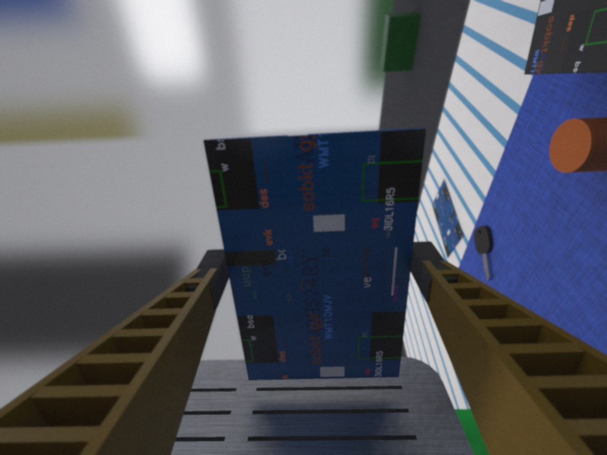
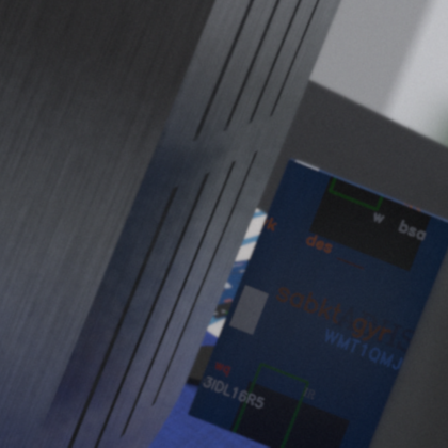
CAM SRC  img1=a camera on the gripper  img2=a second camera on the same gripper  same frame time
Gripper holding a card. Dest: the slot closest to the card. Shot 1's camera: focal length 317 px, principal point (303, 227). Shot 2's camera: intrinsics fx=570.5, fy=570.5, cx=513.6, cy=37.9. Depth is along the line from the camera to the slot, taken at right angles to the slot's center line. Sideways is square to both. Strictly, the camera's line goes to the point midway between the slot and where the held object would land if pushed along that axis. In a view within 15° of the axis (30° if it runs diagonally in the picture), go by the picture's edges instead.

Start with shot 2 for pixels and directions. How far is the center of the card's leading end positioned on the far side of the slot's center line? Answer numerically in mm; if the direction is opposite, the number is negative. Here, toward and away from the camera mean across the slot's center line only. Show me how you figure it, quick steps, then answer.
Shot 2: tip at (239, 285), slot at (204, 278)
Shot 1: tip at (323, 378), slot at (328, 388)
Let g be the gap along the axis, d the offset away from shot 2's camera, and s the offset downward in shot 2
s ≈ -1.0 mm
In shot 2 it looks 6.4 mm out along the axis: 0.96 g + 0.28 d = 6.4
In shot 1 it looks 3.3 mm out along the axis: 0.6 g + 0.7 d - 0.38 s = 3.3
Solving: g = 7.3 mm, d = -2.1 mm
So: -2.1
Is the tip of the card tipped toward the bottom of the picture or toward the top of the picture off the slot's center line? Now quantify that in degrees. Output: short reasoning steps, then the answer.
Tip at (239, 285)
30 mm back along its center line: (380, 342)
If it were straight, that would be at (380, 343)
The difference has a component of 1.2 px toward the top of the picture
At about 5.87 px/mm, that's 1.2 / 5.87 = 0.2 mm
Its rear end leans asin(0.2 / 30) = 0° that way
So: 0°
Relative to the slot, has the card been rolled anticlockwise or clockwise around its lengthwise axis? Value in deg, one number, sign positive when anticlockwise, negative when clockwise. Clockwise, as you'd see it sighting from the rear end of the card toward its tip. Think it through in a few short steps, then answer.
Across its tip, its midline runs from (190, 406) to (287, 164)
Matched to the slot, that would run from (190, 406) to (287, 164)
So it's rolled about 0°
So: 0
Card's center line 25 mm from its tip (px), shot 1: (320, 325)
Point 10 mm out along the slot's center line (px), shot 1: (328, 369)
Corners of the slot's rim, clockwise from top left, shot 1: (258, 387), (399, 385), (400, 389), (258, 391)
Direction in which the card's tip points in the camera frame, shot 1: [0.06, 0.90, 0.44]
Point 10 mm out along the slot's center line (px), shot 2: (251, 297)
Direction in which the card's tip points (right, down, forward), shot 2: [-0.93, -0.37, 0.00]
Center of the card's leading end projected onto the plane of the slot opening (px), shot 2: (204, 271)
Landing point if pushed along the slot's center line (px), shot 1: (323, 391)
